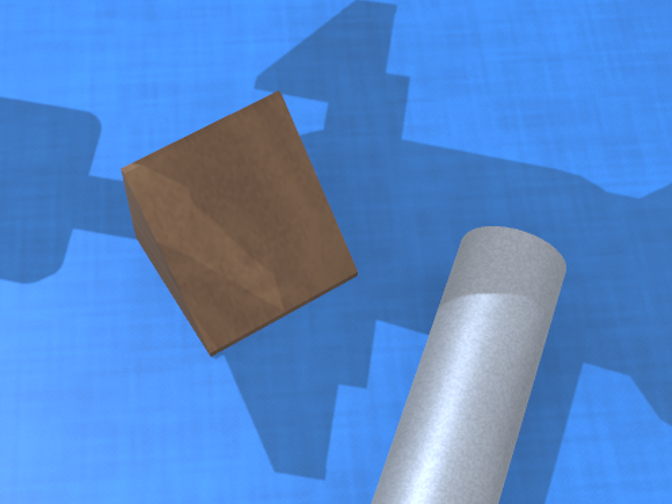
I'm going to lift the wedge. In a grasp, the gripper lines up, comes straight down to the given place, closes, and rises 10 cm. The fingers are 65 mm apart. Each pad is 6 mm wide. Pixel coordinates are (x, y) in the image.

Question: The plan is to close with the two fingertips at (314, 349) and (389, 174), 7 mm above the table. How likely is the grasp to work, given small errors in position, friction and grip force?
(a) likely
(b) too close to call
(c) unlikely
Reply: c
